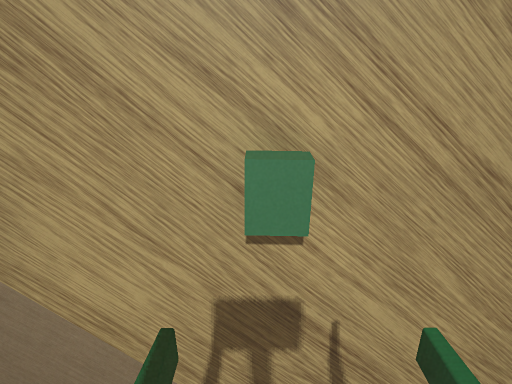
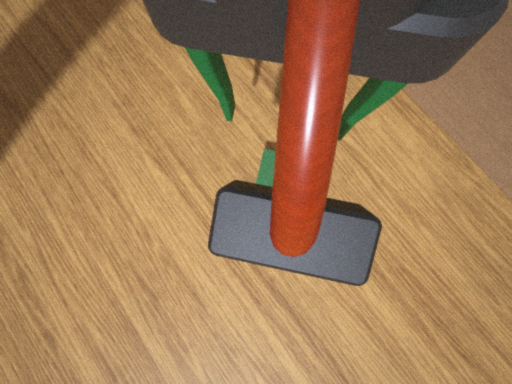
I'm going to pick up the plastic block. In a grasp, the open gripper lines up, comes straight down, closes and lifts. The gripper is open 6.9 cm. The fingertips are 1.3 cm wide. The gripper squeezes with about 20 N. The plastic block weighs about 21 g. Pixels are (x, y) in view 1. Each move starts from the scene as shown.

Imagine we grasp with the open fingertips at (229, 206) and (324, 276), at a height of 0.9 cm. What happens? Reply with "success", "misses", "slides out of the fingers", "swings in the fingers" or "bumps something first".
slides out of the fingers

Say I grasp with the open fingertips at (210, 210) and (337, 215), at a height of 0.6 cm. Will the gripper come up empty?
No

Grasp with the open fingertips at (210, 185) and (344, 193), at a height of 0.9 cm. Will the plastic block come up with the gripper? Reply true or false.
true

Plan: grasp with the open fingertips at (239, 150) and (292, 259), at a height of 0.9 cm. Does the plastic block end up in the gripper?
Yes.

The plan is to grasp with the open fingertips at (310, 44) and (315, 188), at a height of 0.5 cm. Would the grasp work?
No.

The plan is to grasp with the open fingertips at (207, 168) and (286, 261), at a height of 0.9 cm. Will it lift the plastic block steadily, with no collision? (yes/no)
no

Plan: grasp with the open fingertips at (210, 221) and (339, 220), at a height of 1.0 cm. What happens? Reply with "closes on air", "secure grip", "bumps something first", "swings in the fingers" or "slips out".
secure grip

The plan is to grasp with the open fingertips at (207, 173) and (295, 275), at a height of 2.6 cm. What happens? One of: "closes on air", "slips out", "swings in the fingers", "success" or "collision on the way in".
closes on air

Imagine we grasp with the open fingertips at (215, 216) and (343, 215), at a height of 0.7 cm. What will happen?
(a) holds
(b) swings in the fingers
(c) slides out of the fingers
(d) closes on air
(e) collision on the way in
a

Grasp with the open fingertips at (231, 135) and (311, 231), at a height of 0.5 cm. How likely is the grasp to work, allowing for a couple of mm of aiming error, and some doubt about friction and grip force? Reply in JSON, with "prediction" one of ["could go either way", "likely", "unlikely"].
{"prediction": "likely"}
